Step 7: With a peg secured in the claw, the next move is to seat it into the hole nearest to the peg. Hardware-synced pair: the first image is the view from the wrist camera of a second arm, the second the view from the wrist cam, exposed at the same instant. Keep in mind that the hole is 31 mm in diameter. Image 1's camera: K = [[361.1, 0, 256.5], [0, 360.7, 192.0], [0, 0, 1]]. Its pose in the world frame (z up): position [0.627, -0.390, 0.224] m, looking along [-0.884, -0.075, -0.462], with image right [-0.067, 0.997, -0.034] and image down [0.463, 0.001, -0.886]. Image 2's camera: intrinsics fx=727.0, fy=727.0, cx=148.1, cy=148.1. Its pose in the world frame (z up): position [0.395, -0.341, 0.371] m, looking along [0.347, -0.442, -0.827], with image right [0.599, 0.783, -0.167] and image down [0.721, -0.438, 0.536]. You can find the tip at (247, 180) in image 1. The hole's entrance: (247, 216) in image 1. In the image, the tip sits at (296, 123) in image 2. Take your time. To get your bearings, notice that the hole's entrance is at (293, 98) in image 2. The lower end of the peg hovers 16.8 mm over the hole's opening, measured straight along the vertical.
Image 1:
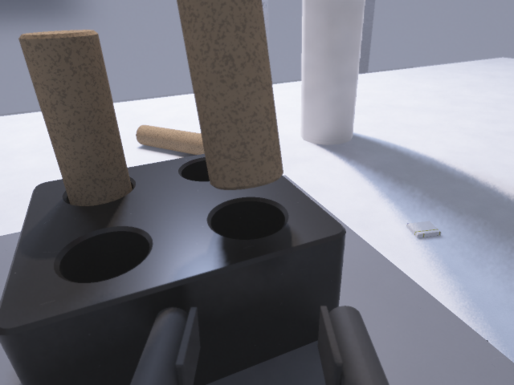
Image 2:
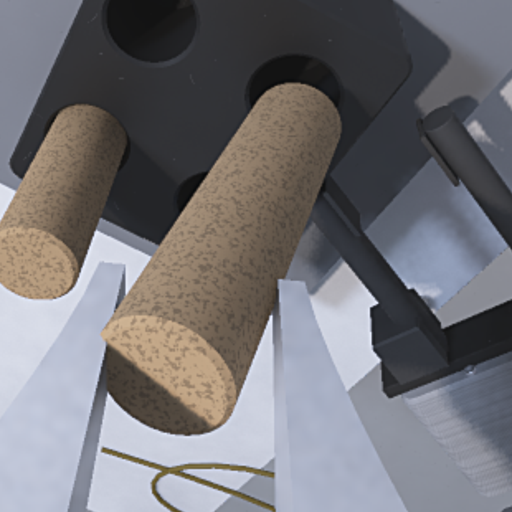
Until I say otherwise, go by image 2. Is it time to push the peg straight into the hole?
Not yet. Swing the peg's tail end 12° right and 6° farther from the camera, pivoting on its tip. Shift the peg 0.8 mm left. Then push it straight in.
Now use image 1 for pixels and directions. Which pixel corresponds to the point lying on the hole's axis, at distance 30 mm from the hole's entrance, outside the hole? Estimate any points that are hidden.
(244, 148)
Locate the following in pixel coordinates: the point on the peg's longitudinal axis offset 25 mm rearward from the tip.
(237, 116)
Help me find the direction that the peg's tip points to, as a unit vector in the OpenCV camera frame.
[0.14, 0.95, 0.26]
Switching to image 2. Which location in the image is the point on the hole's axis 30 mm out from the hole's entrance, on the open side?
(293, 144)
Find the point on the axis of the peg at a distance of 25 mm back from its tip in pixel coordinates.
(278, 157)
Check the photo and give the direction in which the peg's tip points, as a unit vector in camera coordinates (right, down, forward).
[0.38, -0.43, 0.82]
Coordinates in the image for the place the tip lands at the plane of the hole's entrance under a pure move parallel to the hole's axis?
(296, 98)
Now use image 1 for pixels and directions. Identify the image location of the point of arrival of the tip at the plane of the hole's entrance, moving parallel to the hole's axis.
(249, 216)
